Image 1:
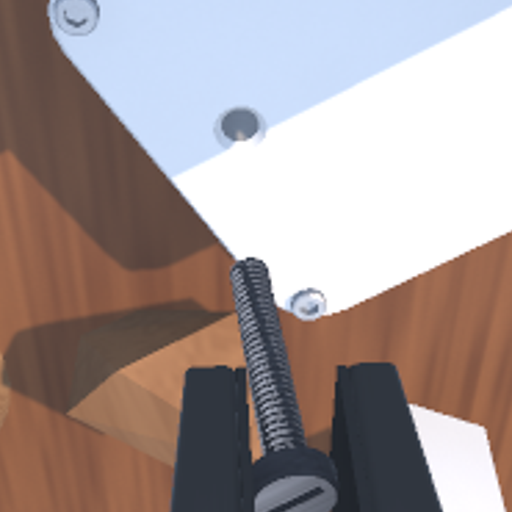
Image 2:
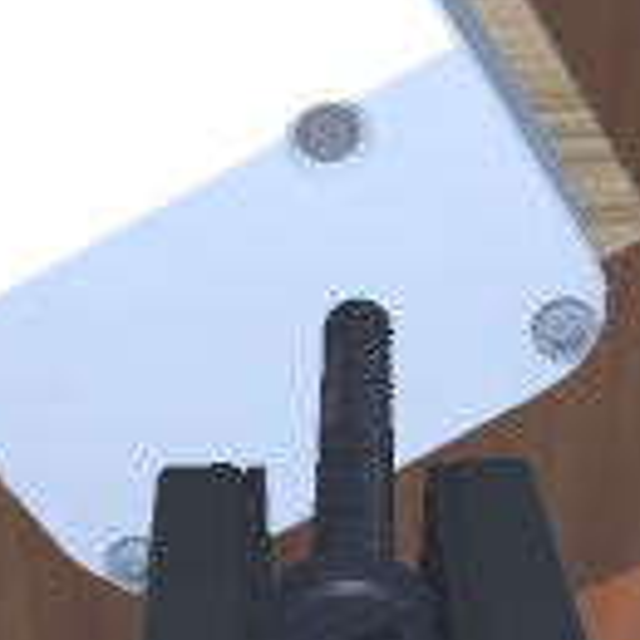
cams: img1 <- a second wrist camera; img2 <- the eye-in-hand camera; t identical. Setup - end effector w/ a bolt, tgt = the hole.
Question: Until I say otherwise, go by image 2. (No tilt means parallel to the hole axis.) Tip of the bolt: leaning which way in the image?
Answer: Right
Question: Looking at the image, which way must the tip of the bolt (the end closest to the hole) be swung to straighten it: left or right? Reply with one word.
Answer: left
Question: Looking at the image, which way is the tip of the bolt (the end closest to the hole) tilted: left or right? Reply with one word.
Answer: right
